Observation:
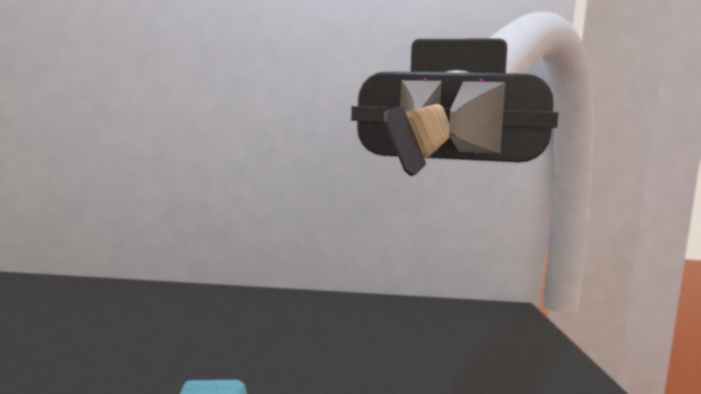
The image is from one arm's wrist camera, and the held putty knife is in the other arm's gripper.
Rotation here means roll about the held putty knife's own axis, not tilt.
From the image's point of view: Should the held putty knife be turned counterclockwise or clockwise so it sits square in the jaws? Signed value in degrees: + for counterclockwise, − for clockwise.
-25
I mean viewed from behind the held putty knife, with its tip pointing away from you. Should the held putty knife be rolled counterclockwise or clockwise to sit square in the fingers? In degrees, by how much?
Counterclockwise, 25°
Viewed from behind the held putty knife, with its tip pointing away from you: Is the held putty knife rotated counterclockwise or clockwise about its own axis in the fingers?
Clockwise
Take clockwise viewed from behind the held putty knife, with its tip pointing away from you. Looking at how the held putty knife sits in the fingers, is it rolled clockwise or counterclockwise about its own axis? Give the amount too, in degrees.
Clockwise, 25°
